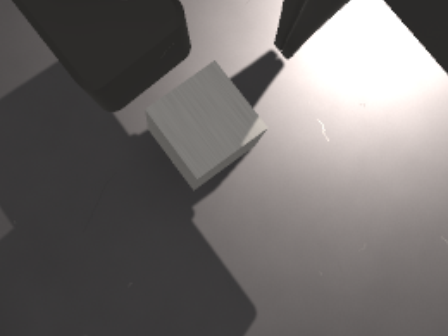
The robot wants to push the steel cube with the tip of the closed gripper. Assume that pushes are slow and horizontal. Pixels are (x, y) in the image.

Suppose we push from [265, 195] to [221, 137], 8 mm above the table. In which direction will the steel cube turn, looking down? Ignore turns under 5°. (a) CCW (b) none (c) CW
a
